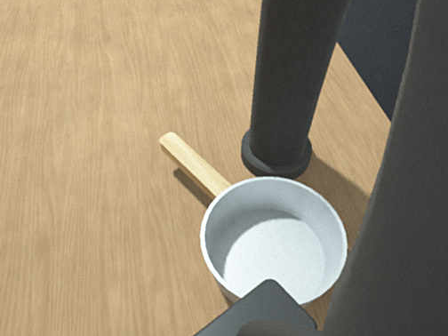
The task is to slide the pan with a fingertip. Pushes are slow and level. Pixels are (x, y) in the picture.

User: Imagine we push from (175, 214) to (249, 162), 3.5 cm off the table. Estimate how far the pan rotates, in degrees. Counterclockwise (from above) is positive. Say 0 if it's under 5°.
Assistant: -38
